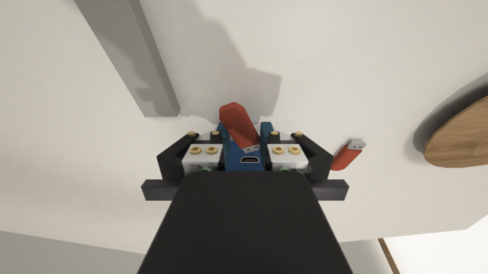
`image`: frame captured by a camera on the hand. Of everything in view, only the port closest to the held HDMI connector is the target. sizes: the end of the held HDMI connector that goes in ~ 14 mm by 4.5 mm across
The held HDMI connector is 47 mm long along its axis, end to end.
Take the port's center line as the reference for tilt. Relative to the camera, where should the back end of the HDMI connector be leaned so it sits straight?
Away from the camera

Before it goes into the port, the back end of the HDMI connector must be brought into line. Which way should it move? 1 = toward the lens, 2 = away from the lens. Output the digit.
2

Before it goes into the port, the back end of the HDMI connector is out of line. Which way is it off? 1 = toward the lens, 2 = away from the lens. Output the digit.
1

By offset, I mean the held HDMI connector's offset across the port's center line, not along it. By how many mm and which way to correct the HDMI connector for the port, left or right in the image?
2.7 mm left

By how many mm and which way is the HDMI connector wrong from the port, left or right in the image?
2.7 mm right

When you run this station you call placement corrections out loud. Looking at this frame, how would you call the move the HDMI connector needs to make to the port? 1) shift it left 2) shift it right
1

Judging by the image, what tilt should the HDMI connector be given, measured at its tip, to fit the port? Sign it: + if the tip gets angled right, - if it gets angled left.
-21.8°
